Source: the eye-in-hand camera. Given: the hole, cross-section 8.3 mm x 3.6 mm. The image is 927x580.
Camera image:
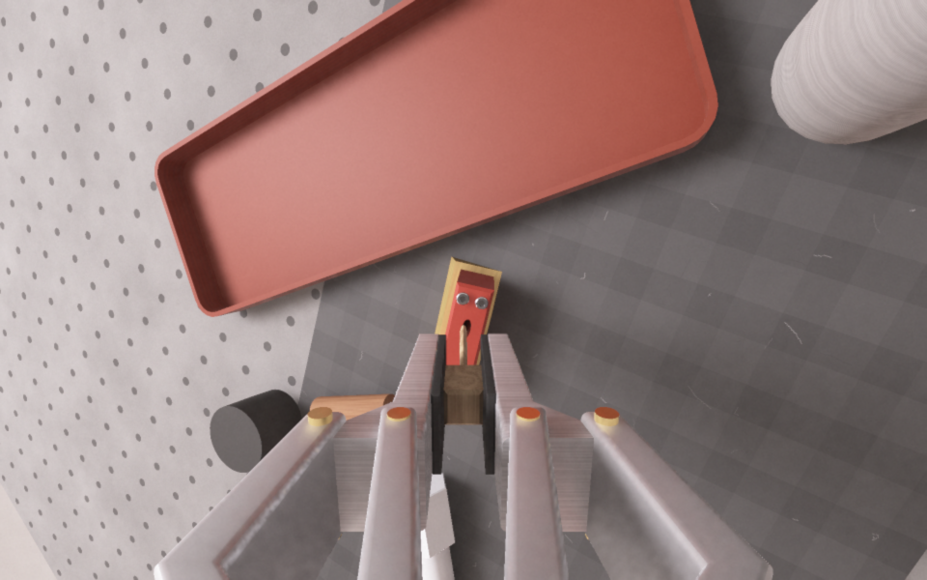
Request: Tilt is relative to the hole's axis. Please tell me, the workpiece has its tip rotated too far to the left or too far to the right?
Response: Too far to the left.
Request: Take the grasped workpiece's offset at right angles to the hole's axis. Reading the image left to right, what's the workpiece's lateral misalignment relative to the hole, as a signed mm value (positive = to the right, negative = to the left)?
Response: -0.7 mm
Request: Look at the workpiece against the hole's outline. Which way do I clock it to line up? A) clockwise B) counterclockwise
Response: A
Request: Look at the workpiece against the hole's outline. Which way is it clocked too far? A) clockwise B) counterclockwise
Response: B
